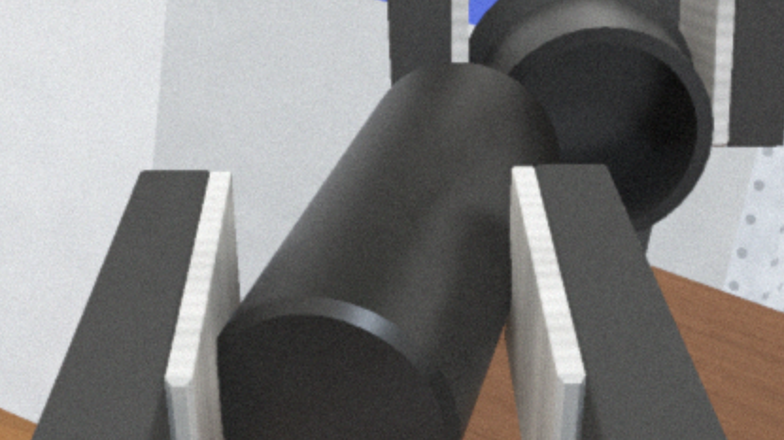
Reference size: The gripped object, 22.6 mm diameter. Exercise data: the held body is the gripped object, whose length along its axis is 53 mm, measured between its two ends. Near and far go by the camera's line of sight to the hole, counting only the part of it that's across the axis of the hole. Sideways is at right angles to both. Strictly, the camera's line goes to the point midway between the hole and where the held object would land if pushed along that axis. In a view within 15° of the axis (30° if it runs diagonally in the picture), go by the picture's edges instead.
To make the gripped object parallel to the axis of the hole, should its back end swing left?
No
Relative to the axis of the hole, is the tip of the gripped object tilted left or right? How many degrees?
17 deg right
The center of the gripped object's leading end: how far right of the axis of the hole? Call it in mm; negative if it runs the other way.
-15.0
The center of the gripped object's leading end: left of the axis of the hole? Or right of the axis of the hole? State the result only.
Left
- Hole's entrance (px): [597, 138]
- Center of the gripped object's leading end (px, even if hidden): [464, 149]
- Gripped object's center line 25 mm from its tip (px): [409, 254]
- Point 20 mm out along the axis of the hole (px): [628, 204]
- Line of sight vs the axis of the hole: 22 deg
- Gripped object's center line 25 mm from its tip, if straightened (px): [481, 237]
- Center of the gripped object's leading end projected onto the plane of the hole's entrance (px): [462, 139]
